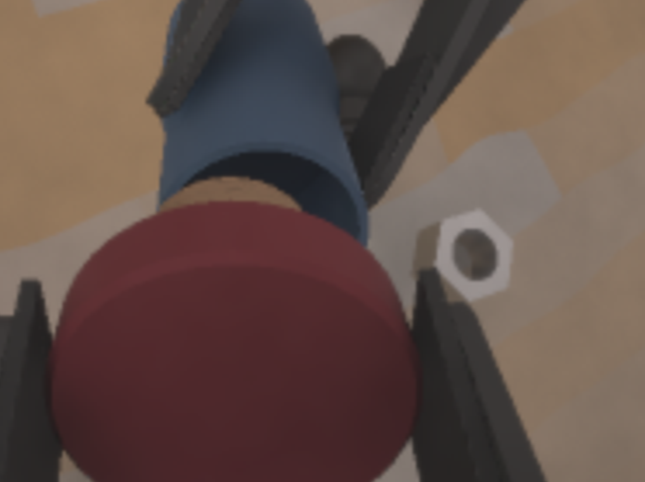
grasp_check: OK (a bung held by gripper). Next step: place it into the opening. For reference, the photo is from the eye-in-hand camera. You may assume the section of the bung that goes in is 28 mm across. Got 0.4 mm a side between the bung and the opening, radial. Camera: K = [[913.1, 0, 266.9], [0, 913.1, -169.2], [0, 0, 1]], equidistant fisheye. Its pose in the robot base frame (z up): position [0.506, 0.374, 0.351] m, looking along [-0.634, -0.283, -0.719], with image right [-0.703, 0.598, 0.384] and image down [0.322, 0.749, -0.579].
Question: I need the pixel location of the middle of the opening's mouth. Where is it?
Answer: (262, 235)

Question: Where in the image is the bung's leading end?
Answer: (230, 252)

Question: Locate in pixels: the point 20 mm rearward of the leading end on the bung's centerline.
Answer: (232, 335)

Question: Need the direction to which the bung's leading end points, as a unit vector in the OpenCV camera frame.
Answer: [-0.05, -0.06, 1.00]

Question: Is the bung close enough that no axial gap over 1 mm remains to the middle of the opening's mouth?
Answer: no

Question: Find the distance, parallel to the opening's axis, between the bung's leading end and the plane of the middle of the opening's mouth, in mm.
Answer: 11 mm

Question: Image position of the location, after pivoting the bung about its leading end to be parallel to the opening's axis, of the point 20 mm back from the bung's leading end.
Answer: (233, 341)

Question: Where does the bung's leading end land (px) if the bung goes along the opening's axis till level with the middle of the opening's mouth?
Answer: (228, 213)

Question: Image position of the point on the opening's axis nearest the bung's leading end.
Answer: (266, 275)

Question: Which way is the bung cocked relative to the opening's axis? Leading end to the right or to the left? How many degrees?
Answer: 0°

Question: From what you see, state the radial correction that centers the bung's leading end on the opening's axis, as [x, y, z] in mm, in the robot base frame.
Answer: [-2.6, 5.7, -0.9]

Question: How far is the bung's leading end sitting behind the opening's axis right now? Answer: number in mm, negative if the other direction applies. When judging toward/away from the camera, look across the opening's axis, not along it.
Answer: -4

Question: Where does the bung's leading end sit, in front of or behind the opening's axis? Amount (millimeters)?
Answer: 4 mm in front

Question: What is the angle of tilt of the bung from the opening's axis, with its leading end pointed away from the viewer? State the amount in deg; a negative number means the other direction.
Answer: 3

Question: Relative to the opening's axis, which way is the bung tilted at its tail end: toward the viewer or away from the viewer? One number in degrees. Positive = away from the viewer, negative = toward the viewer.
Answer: -3

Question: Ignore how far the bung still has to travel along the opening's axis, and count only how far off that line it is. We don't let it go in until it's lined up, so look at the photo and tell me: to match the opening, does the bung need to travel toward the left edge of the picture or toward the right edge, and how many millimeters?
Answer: Toward the right edge, 5 mm

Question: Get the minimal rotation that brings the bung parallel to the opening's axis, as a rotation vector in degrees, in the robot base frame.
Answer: [-2, 1, 1]

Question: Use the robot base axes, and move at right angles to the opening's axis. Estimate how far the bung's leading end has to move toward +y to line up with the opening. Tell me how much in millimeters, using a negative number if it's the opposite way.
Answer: 6

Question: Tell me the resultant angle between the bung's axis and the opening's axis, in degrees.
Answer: 3
